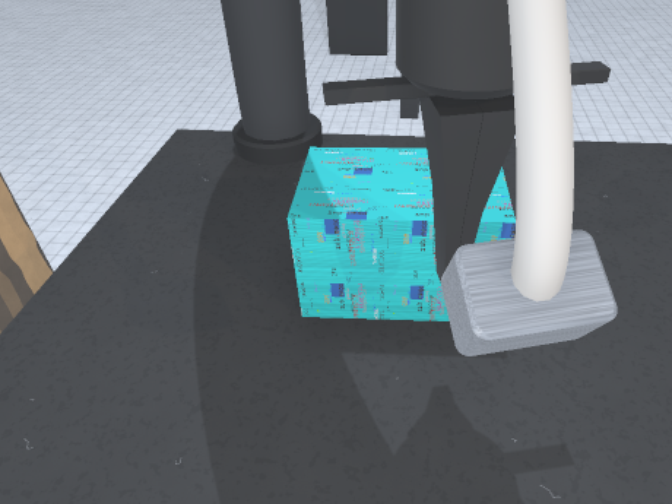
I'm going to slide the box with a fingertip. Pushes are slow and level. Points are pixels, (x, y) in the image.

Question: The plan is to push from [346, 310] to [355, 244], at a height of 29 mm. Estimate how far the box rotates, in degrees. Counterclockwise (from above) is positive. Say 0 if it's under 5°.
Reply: -31
